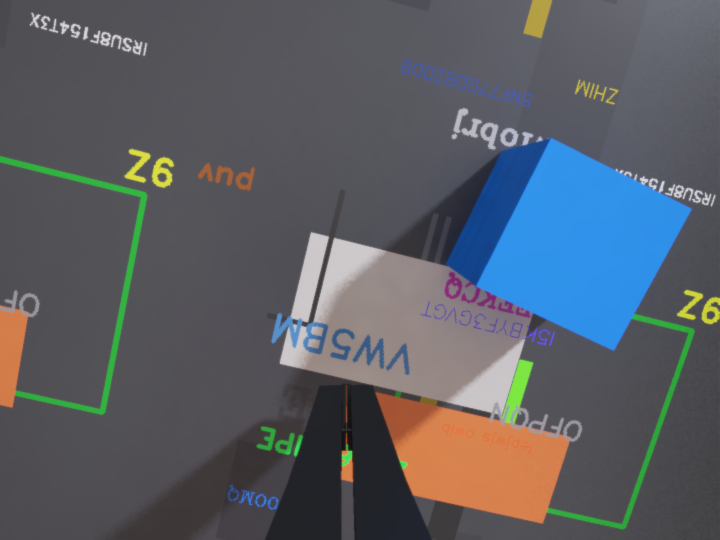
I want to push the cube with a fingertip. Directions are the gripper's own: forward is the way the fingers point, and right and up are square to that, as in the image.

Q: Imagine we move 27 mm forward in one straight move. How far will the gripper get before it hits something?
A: About 15 mm

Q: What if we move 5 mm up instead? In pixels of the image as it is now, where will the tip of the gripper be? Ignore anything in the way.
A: (346, 376)

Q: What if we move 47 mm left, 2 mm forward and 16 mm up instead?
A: (176, 339)

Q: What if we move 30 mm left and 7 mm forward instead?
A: (244, 385)

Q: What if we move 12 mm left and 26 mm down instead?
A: (306, 479)

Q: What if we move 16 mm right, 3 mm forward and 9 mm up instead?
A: (402, 356)
